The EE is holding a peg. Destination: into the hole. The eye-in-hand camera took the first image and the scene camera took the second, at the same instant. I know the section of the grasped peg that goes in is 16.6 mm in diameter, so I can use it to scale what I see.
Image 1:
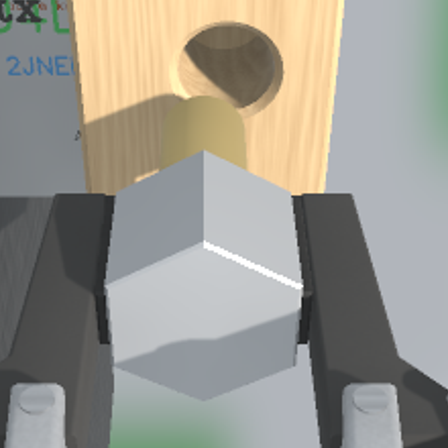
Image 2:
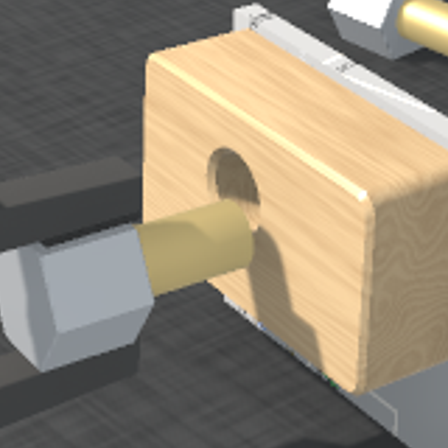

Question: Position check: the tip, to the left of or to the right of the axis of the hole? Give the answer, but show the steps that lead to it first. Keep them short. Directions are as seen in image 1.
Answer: Tip at (203, 132), hole at (226, 73)
Gap along the axis ≈ 6.2 mm
Pushed straight in, it lands at (203, 115)
Its miss has a component of 23.5 px to the left
Scale that way ≈ 4.98 px/mm
Offset = 23.5 / 4.98 = 4.7 mm
Answer: Left
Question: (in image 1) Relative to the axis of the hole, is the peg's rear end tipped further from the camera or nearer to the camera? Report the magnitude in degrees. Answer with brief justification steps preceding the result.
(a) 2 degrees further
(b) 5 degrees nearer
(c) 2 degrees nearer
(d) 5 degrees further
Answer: If it were straight, the peg would be seen about 34° from end-on
It's seen about 32° from end-on
Its rear end leans 34 - 32 = 2° nearer to the camera, so its tip points further from the camera
Answer: c
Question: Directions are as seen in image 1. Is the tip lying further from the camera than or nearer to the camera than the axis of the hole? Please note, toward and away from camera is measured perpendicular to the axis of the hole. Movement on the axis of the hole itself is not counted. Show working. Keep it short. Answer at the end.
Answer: Image 1: tip at (203, 132), hole at (226, 73)
Image 2: tip at (234, 233), hole at (232, 193)
Let g be the gap along the axis, d the offset away from image 1's camera, and s the offset to the right in image 1
s ≈ -4.7 mm
In image 1 it looks 11.3 mm out along the axis: 0.51 g + 0.86 d + 0.02 s = 11.3
In image 2 it looks 2.5 mm out along the axis: 0.86 g - 0.43 d - 0.28 s = 2.5
Solving: g = 6.2 mm, d = 9.6 mm
Answer: Further
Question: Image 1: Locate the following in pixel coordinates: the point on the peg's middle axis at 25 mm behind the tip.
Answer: (203, 207)
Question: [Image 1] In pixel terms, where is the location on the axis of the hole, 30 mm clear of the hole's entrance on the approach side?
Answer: (229, 163)
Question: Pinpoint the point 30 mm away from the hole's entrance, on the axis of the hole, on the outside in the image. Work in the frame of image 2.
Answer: (127, 226)
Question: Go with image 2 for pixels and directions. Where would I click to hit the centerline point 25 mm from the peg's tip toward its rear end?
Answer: (143, 261)
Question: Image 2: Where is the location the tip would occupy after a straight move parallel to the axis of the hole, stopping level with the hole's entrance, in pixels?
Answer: (255, 226)
